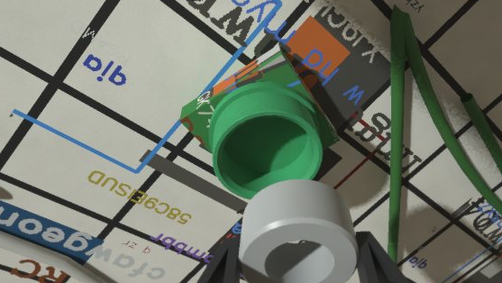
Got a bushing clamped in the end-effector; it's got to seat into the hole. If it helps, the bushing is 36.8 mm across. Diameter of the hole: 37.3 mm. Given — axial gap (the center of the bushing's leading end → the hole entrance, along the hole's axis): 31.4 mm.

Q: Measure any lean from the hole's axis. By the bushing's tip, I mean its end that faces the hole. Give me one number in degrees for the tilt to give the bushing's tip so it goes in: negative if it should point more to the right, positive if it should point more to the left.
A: +6°
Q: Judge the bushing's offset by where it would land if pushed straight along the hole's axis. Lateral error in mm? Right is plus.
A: 6 mm
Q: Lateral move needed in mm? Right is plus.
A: -6 mm
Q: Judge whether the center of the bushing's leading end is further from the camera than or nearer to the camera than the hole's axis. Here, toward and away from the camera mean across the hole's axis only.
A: further
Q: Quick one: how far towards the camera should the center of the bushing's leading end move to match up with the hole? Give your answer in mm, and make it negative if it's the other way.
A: 5
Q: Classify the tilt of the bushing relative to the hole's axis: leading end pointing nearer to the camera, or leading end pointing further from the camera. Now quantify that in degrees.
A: 1 deg further
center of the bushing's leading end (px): (297, 221)
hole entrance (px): (269, 159)
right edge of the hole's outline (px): (314, 150)
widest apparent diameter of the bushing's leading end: 107 px
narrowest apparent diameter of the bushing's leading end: 78 px
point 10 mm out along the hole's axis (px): (271, 174)
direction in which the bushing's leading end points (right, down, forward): [-0.07, -0.52, 0.85]
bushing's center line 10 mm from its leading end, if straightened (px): (302, 244)
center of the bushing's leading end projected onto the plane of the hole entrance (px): (285, 166)
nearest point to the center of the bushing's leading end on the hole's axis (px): (278, 214)
